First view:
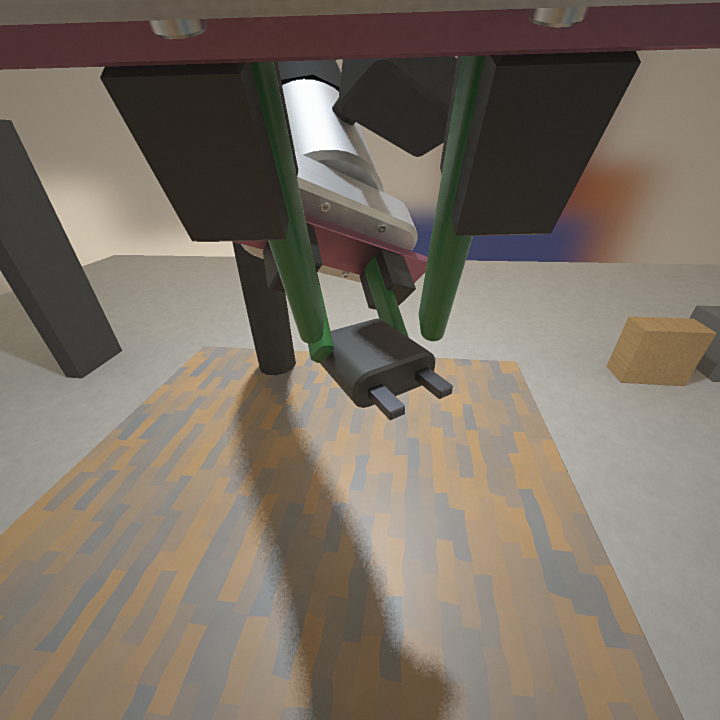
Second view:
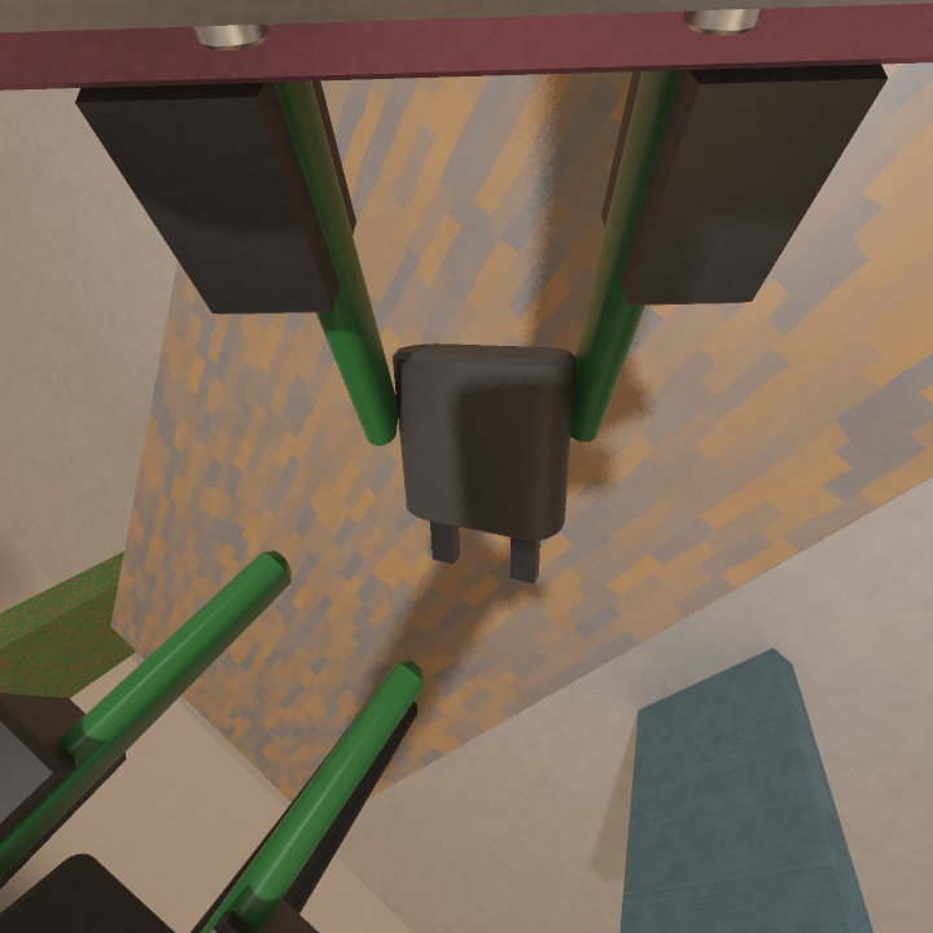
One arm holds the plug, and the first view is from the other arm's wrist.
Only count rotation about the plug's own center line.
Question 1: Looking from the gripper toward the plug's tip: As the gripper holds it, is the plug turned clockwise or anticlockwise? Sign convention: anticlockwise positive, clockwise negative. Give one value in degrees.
-23

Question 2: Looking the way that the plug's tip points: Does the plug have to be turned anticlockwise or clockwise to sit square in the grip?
anticlockwise

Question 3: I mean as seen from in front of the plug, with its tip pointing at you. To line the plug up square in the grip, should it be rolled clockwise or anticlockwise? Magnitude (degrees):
23 degrees clockwise

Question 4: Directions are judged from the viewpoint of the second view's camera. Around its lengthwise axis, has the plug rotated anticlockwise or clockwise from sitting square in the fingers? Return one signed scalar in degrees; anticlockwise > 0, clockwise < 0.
-23
